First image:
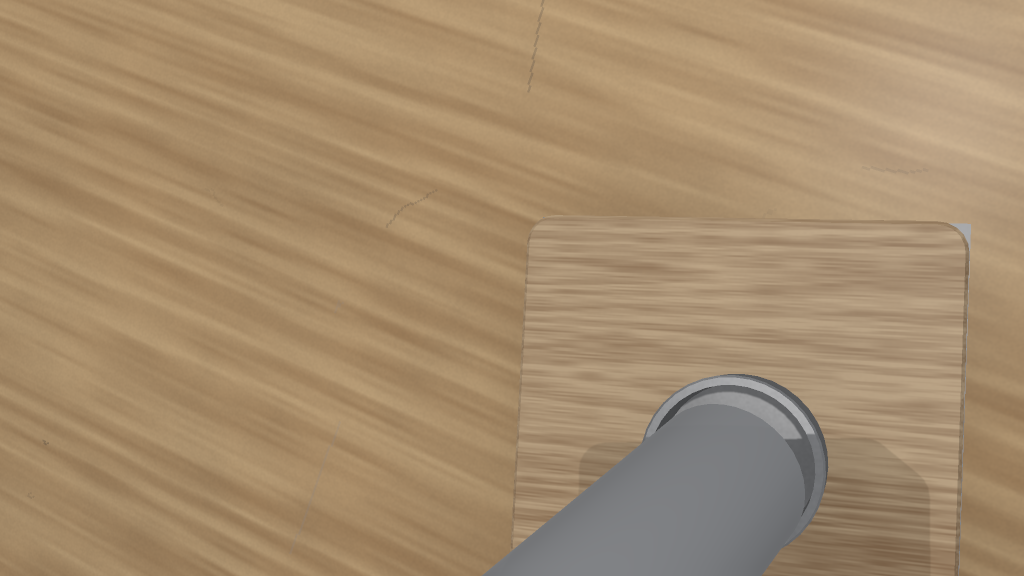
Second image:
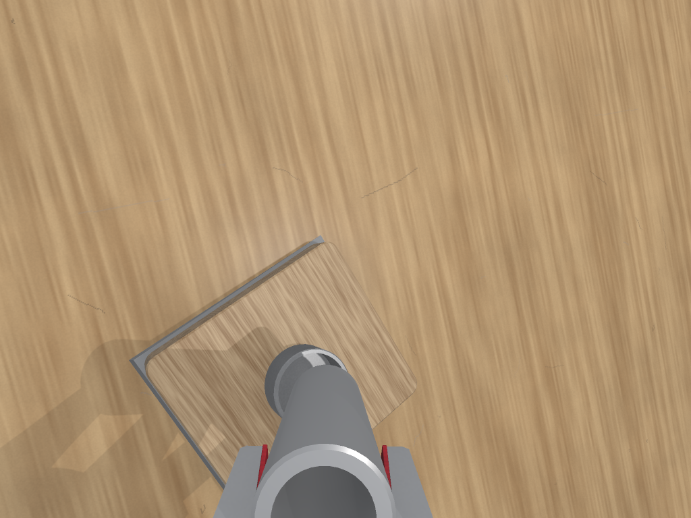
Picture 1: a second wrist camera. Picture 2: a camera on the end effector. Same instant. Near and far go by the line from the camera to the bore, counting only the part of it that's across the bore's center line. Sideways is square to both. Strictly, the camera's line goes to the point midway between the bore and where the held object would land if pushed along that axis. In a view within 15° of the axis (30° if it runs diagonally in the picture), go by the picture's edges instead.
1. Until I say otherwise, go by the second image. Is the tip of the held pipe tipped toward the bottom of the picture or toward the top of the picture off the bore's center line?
up
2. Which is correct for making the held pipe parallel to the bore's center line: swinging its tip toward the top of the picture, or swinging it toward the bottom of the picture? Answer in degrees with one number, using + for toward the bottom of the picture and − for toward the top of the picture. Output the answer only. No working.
10.6
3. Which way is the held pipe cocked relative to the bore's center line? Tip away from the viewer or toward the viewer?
away
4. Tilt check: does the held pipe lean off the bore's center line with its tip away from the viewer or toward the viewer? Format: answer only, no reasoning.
away
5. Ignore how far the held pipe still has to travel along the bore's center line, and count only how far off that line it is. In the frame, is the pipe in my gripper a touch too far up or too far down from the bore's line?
down
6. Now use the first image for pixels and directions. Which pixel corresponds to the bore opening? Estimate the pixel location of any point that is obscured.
x=729, y=467
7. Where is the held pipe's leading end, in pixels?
x=725, y=480
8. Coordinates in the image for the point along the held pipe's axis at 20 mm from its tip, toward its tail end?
x=677, y=531
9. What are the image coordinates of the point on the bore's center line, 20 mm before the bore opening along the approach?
x=715, y=479
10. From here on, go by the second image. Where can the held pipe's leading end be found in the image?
x=325, y=400
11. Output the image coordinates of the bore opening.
x=313, y=389
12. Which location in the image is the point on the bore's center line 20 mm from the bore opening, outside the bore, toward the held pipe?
x=332, y=400
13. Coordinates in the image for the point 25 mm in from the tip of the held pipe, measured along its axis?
x=325, y=417
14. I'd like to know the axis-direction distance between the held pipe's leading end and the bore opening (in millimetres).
13.9
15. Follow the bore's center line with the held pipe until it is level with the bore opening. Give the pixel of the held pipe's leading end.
x=313, y=392
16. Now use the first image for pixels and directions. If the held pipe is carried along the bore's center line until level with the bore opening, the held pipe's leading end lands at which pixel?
x=734, y=471
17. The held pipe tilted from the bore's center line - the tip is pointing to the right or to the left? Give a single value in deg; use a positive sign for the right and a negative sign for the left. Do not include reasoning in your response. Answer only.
14.2
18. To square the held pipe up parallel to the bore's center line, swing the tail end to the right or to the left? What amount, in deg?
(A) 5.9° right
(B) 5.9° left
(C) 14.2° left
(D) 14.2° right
D
